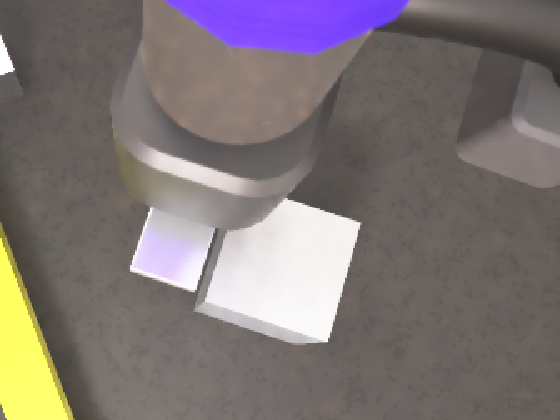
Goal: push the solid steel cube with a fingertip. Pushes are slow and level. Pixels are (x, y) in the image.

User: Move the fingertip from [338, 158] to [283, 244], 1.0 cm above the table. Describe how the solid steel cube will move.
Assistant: It slides along with almost no turn.

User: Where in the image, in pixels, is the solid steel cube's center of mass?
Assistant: [270, 270]

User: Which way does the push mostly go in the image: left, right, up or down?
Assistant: down
